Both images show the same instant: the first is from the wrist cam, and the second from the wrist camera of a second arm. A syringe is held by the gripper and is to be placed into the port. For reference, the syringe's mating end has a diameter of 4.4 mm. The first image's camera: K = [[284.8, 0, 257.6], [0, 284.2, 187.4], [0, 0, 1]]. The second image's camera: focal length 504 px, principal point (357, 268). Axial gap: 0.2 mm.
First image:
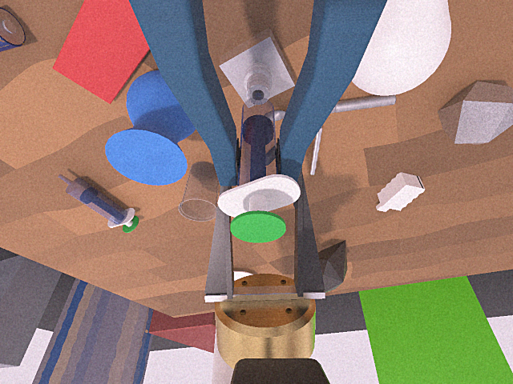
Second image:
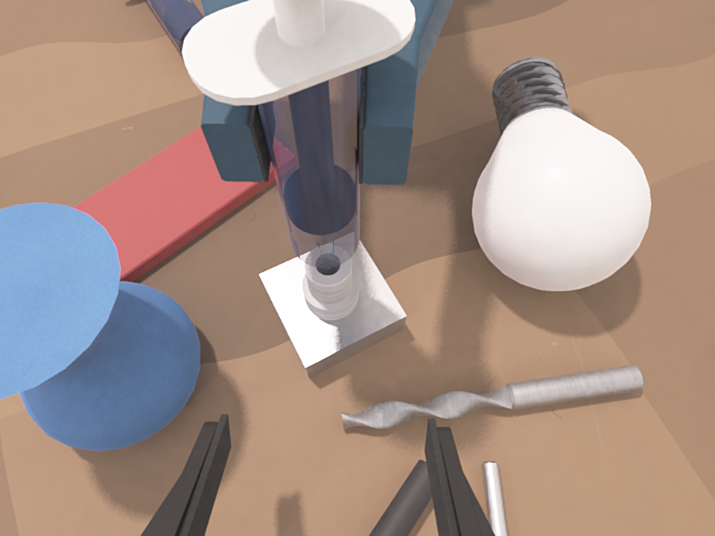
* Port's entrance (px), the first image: (258, 95)
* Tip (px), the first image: (258, 95)
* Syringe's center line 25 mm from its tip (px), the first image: (258, 121)
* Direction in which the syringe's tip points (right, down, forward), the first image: [0.00, -0.77, 0.63]
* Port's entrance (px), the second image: (328, 264)
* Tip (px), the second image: (328, 264)
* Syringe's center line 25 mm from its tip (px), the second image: (322, 218)
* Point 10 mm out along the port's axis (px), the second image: (326, 247)
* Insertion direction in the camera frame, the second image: [0.00, 0.45, 0.89]
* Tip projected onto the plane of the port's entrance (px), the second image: (328, 264)
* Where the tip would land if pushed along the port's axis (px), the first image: (258, 95)
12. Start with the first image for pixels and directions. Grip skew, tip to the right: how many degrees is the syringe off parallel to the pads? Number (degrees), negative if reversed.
0
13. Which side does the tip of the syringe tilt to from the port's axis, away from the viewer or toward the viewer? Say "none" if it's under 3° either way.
none
